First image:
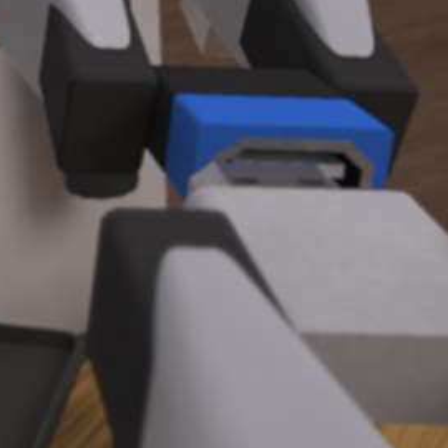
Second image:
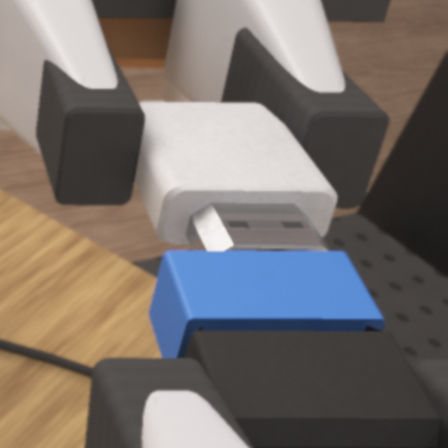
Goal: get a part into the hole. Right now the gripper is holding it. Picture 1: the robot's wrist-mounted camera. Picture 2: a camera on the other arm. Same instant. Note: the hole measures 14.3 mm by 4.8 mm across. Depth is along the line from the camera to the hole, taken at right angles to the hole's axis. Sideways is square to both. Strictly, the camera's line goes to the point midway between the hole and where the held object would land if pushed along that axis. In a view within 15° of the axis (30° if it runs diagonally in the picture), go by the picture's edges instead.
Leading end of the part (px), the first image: (260, 183)
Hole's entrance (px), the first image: (290, 172)
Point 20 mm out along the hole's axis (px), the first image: (377, 256)
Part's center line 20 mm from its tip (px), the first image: (340, 292)
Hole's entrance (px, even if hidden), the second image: (244, 285)
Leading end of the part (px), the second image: (273, 263)
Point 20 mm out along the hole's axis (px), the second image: (197, 176)
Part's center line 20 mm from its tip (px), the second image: (220, 171)
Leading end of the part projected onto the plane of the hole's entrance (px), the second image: (284, 285)
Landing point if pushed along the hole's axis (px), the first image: (248, 170)

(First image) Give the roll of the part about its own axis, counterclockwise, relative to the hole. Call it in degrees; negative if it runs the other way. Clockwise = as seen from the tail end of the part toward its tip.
0.5

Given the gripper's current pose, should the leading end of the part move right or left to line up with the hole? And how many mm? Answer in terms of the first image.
4 mm right

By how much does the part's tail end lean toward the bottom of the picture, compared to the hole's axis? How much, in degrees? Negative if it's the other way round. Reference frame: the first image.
5.0

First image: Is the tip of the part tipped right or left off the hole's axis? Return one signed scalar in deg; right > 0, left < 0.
0.0

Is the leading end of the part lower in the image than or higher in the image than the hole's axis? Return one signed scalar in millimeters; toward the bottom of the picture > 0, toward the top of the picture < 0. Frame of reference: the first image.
0

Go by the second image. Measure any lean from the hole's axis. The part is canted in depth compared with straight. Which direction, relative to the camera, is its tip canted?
Toward the camera
